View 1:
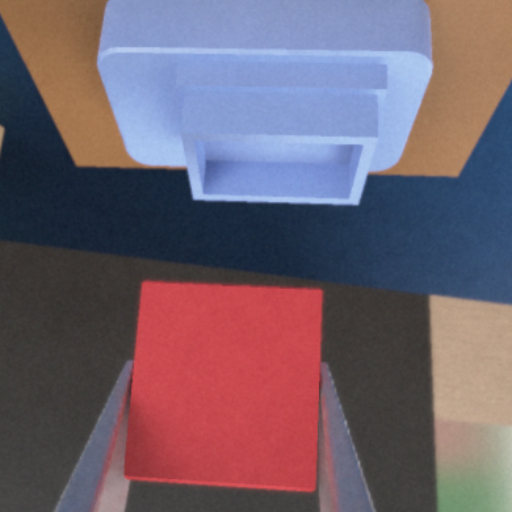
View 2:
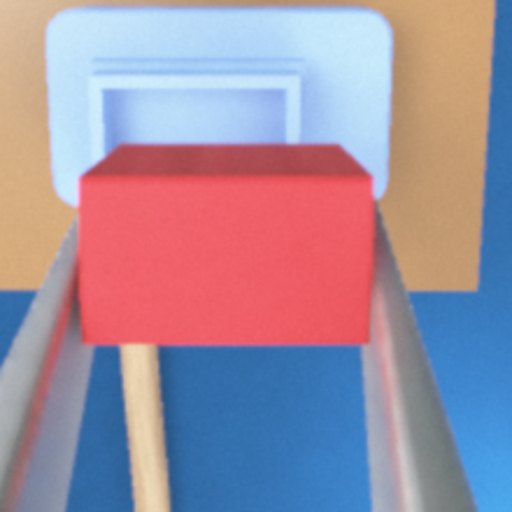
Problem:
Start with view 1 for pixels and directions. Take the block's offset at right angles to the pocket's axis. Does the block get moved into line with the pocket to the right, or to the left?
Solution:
right
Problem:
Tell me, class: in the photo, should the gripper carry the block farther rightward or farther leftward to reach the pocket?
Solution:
It should carry it farther rightward.
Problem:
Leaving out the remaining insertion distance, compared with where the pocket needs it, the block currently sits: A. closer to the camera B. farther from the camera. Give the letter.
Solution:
A
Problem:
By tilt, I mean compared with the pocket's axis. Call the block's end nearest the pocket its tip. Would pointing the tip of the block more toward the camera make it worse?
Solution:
Yes
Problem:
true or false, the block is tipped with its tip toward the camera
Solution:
true
